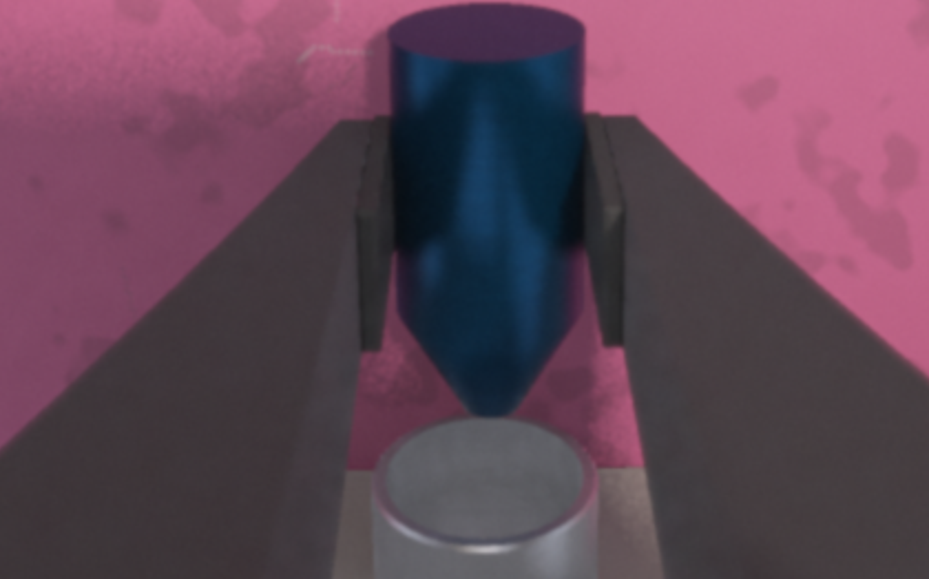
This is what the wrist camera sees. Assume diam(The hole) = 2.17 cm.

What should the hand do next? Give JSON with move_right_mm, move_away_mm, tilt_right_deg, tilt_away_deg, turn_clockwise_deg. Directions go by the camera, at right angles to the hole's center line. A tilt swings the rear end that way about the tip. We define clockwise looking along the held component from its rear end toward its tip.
{"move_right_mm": -0.9, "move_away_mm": -9.0, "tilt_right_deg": 0, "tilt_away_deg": 0, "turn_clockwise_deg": 0}
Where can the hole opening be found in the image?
x=484, y=474
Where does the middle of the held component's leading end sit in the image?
x=491, y=402
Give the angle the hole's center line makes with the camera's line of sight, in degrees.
55°
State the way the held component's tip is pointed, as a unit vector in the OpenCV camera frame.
[0.01, 0.97, 0.25]
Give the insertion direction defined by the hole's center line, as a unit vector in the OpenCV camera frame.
[0.01, 0.97, 0.25]
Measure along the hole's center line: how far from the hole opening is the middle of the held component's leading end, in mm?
3.3 mm
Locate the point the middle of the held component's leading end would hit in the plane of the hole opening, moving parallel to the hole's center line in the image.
x=491, y=427
